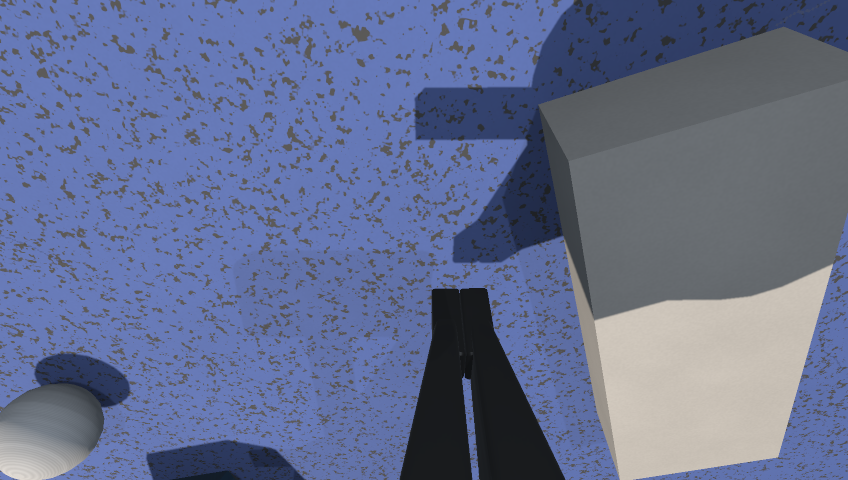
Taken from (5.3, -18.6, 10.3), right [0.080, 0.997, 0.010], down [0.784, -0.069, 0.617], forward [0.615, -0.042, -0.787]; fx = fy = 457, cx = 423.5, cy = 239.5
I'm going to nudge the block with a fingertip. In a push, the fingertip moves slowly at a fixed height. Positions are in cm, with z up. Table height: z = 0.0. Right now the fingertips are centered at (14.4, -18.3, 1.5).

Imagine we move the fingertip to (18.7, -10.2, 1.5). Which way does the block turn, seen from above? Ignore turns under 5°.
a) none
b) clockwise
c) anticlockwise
c

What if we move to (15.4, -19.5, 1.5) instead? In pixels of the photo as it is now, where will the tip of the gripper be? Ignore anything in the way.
(418, 327)
